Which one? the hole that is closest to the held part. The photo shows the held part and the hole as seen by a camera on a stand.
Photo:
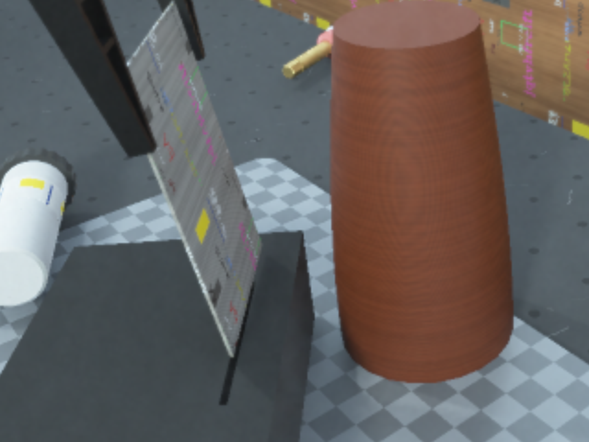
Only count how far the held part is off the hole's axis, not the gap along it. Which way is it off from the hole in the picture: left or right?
Right
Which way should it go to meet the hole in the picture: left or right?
Left
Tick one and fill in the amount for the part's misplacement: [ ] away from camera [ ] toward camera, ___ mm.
Away from camera, 15 mm
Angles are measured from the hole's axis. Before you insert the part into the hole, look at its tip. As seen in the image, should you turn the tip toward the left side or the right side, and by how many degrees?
The left side, 9 degrees
